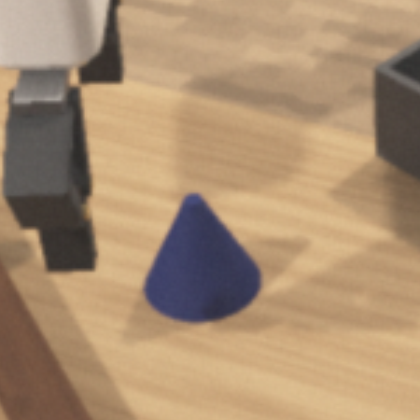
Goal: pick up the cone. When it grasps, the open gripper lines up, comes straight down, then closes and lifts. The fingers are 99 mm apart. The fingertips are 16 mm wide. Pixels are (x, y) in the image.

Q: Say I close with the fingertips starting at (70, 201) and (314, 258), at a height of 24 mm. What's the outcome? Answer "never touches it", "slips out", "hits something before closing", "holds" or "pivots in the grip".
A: holds
